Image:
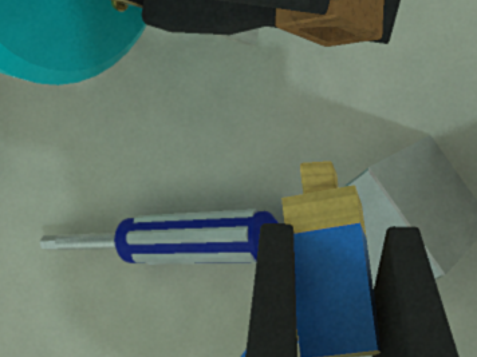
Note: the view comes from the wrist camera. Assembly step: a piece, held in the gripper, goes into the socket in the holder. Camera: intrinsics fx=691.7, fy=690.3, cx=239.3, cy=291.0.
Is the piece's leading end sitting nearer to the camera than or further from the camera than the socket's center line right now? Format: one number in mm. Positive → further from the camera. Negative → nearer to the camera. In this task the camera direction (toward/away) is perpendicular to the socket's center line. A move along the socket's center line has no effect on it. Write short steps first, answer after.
Tip at x=319, y=169, socket at x=329, y=33
Gap along the axis ≈ 22.7 mm
Pushed straight in, it lands at x=324, y=31
Its miss has a component of 2.2 px nearer to the camera
Scale that way ≈ 1.55 px/mm
Offset = 2.2 / 1.55 = 1.4 mm
So: -1.4
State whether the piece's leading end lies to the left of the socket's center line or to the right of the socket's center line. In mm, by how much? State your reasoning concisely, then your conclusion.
Tip at x=319, y=169, socket at x=329, y=33
Gap along the axis ≈ 22.7 mm
Pushed straight in, it lands at x=324, y=31
Its miss has a component of 5.8 px to the left
Scale that way ≈ 6.0 px/mm
Offset = 5.8 / 6.0 = 1.0 mm
So: left, 1.0 mm
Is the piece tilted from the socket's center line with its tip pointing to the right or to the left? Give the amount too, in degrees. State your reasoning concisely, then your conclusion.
Tip at x=319, y=169
30 mm back along its center line: x=341, y=343
If it were straight, that would be at x=312, y=342
The difference has a component of 27.9 px to the right
At about 5.95 px/mm, that's 27.9 / 5.95 = 4.7 mm
Its rear end leans asin(4.7 / 30) = 9° that way, so its tip points to the left
So: left, 9°
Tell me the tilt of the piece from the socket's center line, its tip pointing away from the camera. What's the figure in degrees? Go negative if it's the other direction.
+15
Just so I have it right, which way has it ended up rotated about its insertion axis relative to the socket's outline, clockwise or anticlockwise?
Clockwise
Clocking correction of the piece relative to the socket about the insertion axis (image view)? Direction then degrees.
CCW 23 deg
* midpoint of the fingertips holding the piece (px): x=332, y=276
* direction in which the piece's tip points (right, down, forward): [-0.10, -0.98, 0.16]
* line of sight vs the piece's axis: 71°
